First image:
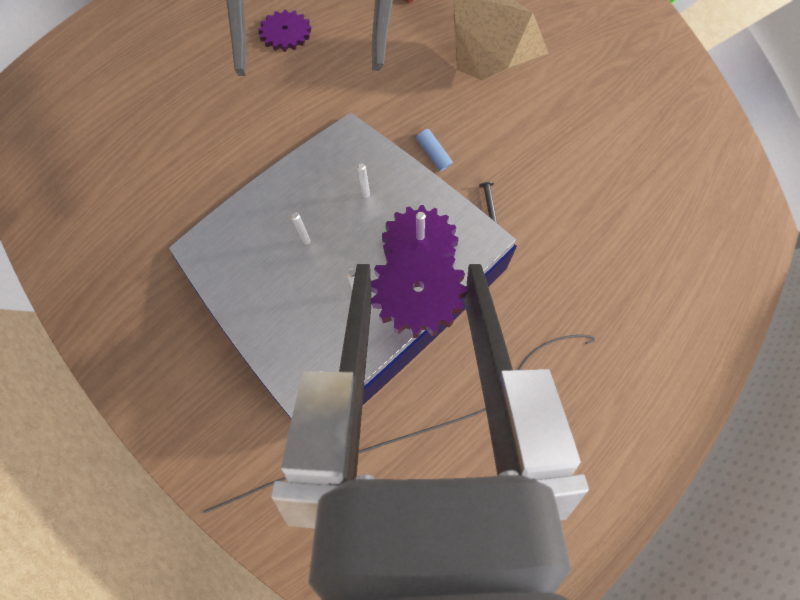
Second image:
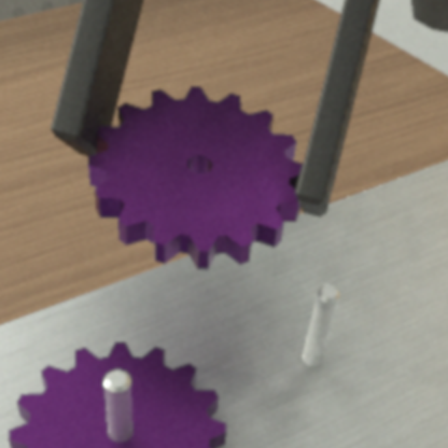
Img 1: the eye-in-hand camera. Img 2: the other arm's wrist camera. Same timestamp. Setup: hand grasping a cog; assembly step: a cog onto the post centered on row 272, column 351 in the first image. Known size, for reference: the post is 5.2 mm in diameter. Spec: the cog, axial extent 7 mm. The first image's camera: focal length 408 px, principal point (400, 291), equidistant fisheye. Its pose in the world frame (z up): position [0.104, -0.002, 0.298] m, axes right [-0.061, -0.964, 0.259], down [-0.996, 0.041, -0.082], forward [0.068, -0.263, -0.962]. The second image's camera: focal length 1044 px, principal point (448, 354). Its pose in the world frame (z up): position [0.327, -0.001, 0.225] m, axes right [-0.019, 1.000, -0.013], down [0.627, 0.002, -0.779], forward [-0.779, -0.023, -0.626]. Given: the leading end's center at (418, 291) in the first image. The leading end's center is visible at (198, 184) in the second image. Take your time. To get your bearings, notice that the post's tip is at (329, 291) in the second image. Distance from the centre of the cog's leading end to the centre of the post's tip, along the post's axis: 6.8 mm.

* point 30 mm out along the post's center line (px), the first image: (342, 244)
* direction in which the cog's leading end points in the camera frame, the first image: [0.03, 0.39, 0.92]
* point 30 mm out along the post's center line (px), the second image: (349, 211)
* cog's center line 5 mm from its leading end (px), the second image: (199, 170)
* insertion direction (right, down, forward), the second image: [-0.23, 0.50, 0.83]
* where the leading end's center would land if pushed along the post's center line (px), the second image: (197, 203)
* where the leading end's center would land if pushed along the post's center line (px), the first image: (418, 297)
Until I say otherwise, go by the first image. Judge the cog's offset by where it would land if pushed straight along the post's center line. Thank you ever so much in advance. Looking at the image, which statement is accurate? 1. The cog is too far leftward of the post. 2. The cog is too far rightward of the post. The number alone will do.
2
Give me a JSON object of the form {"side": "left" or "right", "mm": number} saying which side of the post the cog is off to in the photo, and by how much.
{"side": "right", "mm": 32}
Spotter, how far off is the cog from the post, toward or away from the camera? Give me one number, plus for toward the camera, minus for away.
+20 mm
